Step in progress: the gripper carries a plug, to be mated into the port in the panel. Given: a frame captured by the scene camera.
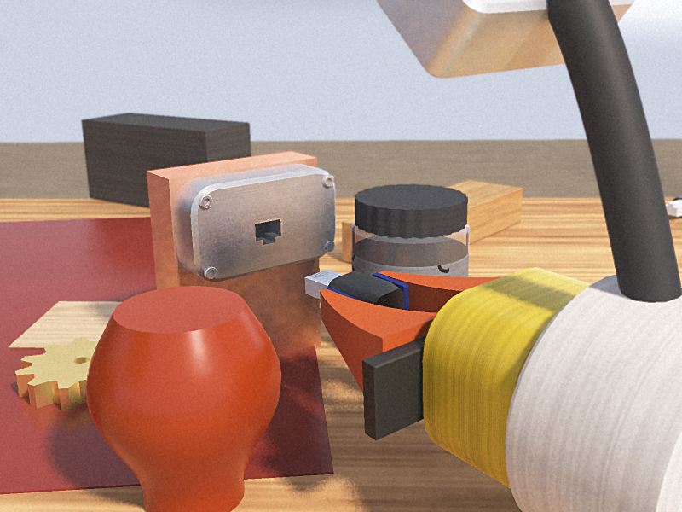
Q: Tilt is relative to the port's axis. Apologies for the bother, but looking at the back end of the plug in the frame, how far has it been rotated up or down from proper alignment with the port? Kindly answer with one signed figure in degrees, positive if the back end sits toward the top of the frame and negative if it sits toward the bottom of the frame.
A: +3°
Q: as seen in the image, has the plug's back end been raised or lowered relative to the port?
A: it's been raised.
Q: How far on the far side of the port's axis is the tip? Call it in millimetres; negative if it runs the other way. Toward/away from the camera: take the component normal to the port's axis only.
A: 9.8
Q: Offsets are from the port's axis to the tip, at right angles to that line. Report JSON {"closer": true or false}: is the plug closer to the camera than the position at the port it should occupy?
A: {"closer": false}
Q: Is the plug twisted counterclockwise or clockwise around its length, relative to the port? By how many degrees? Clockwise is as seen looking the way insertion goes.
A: Counterclockwise, 2°
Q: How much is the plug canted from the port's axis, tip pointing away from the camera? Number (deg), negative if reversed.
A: -7
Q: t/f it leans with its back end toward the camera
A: false
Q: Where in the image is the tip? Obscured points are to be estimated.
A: (315, 281)
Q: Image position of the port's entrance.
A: (268, 230)
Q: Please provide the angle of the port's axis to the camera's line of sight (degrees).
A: 35°
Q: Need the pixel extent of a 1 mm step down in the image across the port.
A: 2.5
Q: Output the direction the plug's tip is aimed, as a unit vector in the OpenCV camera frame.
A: [-0.71, -0.22, 0.67]
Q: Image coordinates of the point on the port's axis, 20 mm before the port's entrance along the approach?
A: (295, 240)
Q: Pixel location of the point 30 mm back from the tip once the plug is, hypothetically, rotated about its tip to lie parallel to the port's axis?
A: (364, 302)
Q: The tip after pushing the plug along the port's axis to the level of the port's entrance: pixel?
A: (275, 263)
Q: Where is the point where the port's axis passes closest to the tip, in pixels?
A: (308, 246)
